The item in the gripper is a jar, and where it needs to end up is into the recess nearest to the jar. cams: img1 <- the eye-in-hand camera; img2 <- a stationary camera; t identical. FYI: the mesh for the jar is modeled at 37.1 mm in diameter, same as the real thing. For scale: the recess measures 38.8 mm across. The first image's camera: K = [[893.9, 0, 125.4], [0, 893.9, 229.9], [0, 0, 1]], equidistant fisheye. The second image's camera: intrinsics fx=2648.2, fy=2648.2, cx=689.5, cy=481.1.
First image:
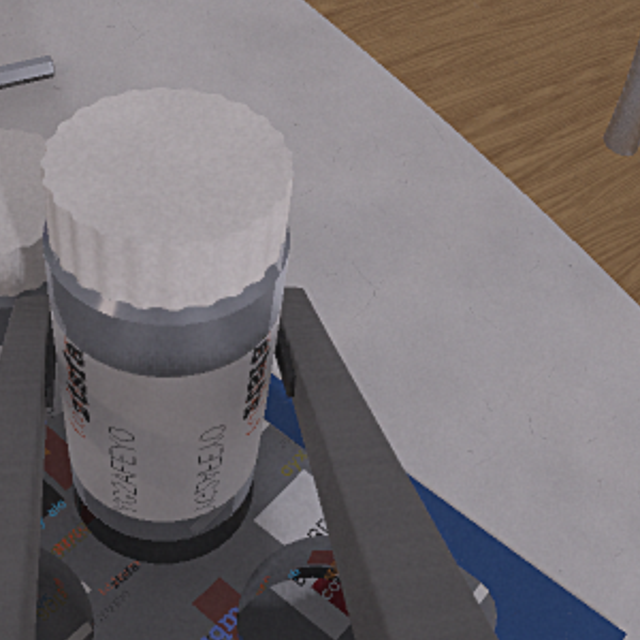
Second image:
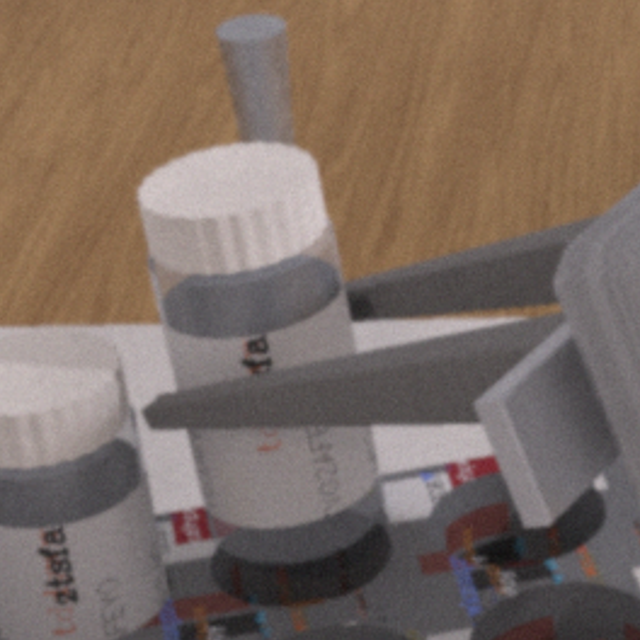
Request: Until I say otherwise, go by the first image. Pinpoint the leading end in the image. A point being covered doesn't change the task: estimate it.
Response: [162, 465]
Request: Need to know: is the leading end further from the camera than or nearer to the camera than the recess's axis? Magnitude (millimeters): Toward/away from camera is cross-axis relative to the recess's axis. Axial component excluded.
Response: 1.2 mm nearer
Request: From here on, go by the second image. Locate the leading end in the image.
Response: [299, 521]
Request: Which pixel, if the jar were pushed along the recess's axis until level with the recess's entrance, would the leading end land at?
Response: [305, 557]
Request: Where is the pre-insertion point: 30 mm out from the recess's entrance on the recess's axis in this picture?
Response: [283, 435]
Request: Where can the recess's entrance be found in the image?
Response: [301, 555]
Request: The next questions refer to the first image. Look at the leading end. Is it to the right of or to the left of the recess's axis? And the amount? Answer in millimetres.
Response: 0.2 mm left
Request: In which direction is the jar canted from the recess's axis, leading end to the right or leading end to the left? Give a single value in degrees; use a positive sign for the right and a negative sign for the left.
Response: 1
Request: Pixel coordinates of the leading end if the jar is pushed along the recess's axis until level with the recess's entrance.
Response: [161, 485]
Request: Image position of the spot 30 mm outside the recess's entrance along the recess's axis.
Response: [166, 406]
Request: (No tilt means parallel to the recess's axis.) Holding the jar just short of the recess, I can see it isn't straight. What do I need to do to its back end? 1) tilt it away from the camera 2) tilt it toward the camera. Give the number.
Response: 2
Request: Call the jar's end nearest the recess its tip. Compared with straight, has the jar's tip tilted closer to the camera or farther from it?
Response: Closer to the camera.
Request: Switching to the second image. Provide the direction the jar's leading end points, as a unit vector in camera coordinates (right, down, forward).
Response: [0.11, 0.85, 0.51]
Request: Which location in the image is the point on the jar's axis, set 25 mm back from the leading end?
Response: [277, 419]
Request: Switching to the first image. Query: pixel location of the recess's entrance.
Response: [162, 480]
